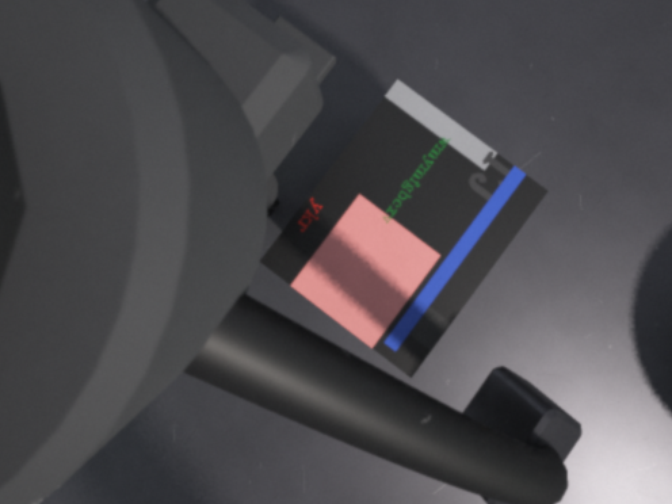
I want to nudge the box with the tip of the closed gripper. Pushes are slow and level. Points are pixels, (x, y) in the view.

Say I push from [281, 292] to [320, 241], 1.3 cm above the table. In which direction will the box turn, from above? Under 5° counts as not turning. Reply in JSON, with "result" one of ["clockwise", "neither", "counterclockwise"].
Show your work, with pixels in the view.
In the view, it goes mostly up.
The center of mass is at [394, 222]. Projected to the push's height, it's at [388, 220].
The push's line passes left of the center of mass.
Pushing up, left of the center of mass, turns it clockwise.
Answer: {"result": "clockwise"}
